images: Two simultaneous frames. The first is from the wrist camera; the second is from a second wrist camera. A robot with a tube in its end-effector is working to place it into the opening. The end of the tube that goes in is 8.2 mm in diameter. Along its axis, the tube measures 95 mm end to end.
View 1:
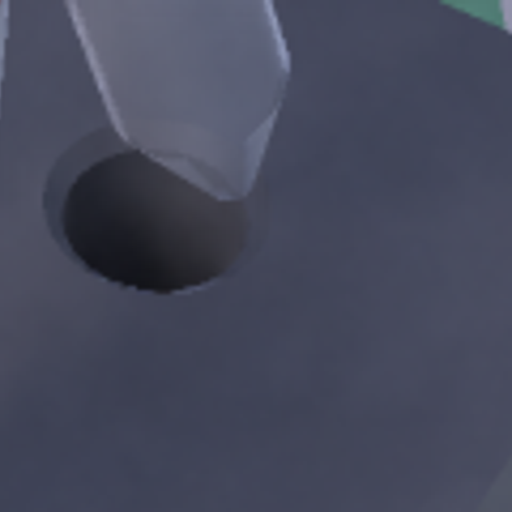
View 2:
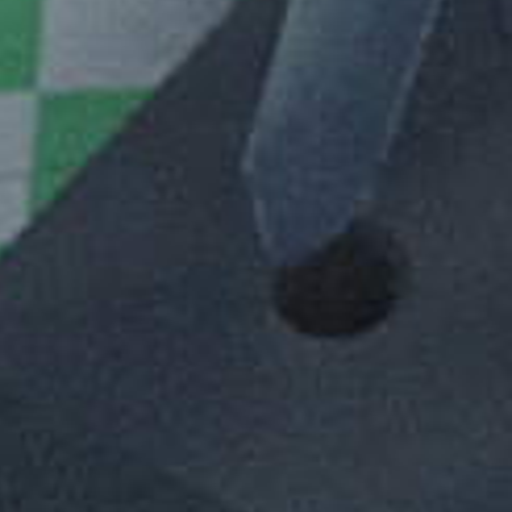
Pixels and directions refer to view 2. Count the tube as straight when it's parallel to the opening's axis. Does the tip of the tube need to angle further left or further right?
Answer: Further right

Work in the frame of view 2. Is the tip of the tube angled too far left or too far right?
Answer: Too far left

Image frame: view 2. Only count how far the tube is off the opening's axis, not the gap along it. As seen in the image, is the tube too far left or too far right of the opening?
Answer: Too far left

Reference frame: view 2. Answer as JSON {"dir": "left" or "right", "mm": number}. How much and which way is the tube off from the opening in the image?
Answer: {"dir": "left", "mm": 3.1}
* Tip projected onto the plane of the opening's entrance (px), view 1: (227, 210)
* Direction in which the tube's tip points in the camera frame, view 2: [-0.34, 0.51, 0.79]
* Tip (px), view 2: (282, 257)
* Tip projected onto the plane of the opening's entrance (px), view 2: (286, 274)
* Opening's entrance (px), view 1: (157, 205)
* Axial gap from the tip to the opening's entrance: 1.8 mm
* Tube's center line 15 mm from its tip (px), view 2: (334, 95)

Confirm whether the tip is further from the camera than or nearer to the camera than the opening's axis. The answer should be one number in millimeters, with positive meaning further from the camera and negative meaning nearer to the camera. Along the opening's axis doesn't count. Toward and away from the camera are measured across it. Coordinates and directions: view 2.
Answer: +1.0

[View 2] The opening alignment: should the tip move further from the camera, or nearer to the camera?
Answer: Nearer
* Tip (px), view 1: (232, 182)
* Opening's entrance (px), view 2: (333, 278)
